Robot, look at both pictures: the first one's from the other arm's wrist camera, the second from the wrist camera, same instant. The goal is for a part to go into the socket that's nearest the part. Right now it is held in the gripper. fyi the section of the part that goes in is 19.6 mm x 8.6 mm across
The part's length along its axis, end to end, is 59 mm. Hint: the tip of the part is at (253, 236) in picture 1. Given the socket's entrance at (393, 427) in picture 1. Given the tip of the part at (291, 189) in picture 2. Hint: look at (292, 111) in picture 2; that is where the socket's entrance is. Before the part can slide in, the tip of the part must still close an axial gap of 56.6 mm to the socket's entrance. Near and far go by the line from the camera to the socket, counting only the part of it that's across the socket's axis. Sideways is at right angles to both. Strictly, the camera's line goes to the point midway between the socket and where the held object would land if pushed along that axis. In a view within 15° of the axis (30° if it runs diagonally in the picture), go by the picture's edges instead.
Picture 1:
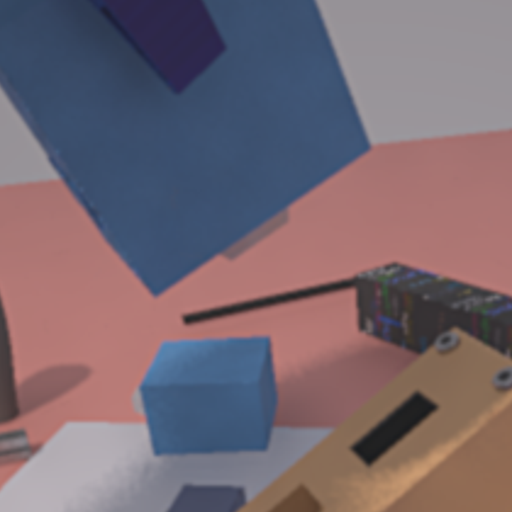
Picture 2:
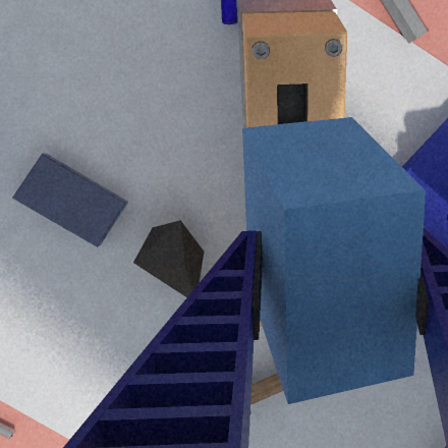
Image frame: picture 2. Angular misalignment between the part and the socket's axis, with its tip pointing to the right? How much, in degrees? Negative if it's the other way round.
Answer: -9
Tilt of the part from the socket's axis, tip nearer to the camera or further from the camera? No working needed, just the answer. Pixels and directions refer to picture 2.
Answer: Further
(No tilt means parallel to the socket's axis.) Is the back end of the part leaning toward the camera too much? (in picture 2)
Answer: Yes
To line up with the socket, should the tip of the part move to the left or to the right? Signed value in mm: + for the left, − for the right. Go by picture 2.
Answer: -6.3
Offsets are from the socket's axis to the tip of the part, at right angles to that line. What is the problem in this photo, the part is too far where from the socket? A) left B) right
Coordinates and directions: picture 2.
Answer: A
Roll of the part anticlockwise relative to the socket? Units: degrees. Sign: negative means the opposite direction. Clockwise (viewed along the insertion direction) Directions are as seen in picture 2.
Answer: -1
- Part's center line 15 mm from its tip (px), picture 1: (220, 173)
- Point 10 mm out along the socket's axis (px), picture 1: (374, 399)
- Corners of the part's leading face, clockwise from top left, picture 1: (219, 250), (275, 212), (288, 222), (231, 261)
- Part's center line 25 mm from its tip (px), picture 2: (313, 228)
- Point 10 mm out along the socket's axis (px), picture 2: (295, 122)
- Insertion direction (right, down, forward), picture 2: [-0.16, -0.42, 0.89]
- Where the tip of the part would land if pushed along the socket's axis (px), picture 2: (276, 112)
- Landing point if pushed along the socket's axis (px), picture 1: (381, 418)
